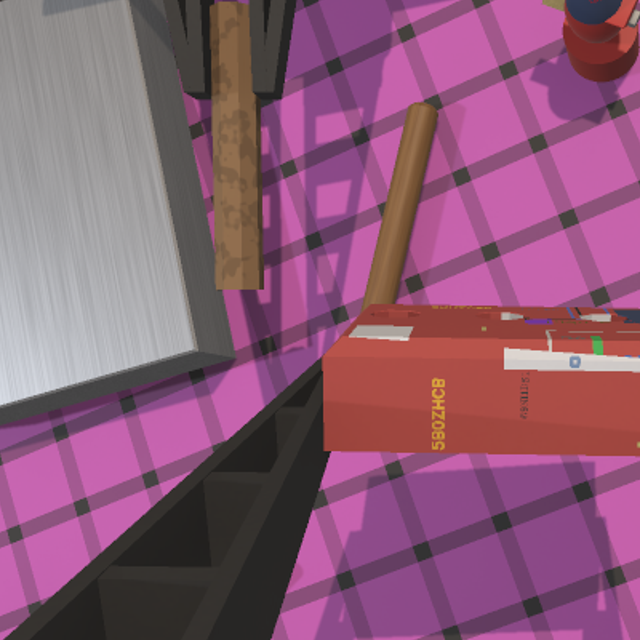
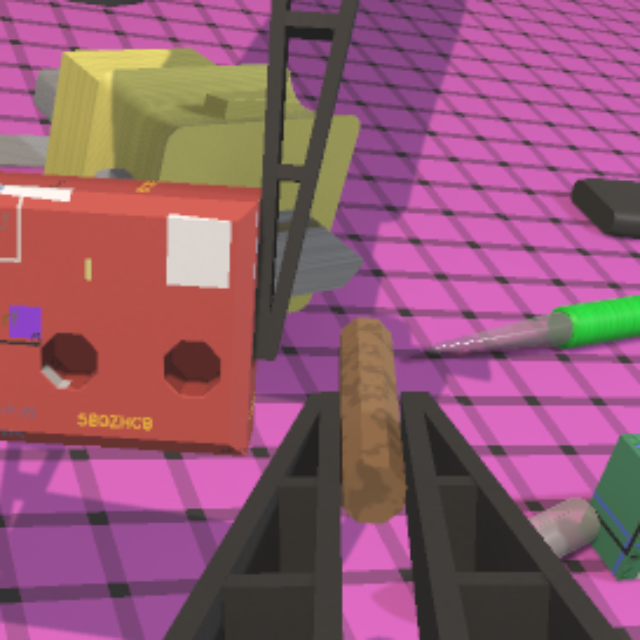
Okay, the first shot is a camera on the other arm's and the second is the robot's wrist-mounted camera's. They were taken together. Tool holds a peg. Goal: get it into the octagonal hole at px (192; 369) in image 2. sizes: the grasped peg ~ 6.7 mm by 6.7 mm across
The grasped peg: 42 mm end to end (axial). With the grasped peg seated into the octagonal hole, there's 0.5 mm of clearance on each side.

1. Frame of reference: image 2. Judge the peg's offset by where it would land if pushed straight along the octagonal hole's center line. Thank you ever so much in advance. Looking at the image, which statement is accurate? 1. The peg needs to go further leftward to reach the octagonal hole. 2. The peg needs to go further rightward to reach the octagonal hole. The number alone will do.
1

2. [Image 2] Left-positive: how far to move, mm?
21.8 mm

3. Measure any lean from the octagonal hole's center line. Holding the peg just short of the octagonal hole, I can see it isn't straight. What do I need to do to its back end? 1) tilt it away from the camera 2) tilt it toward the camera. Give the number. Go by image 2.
2

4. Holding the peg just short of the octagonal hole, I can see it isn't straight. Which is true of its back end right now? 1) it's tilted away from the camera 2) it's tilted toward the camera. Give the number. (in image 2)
1

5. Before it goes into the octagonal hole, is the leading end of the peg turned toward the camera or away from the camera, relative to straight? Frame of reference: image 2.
toward

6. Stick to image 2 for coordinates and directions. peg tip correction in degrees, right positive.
2.6

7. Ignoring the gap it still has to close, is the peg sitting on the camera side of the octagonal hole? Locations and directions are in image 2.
Yes

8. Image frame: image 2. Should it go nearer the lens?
No

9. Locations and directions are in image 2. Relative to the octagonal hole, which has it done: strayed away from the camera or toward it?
toward
